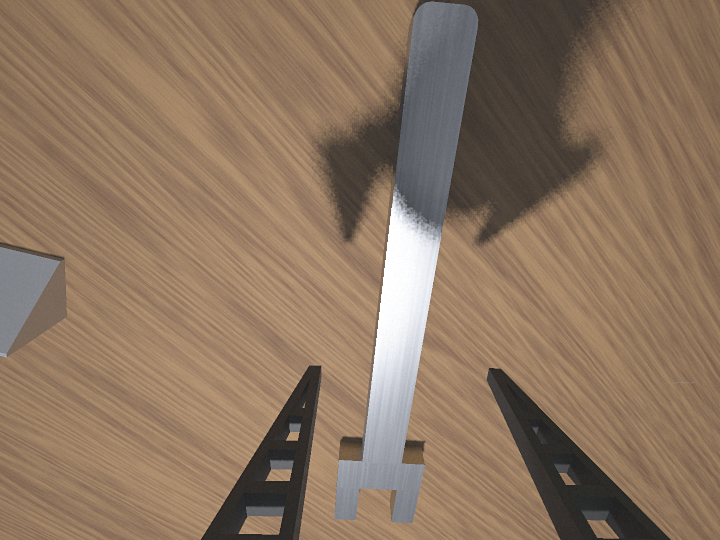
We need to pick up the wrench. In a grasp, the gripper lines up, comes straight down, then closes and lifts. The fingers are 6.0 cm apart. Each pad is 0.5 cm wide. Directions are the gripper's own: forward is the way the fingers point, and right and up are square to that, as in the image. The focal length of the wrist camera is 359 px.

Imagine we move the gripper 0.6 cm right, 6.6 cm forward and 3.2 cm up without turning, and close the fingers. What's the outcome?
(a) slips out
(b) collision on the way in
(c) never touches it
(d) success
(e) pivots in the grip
e
